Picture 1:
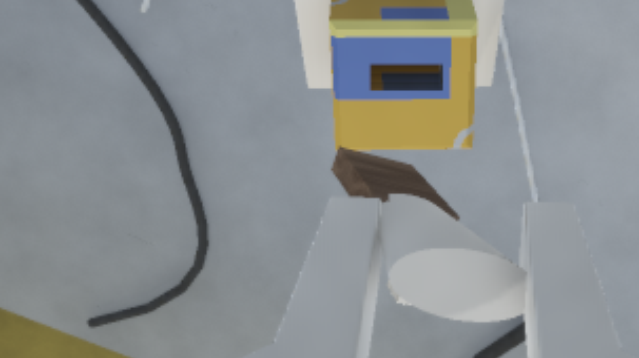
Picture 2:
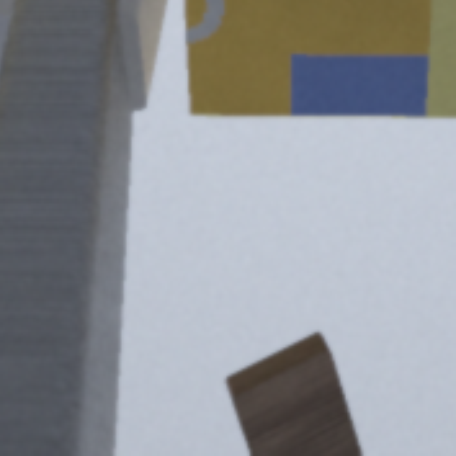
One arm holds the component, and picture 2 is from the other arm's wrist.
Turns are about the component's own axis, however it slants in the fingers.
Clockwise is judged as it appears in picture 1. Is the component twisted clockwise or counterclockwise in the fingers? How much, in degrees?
19 deg clockwise

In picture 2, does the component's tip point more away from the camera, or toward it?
Toward
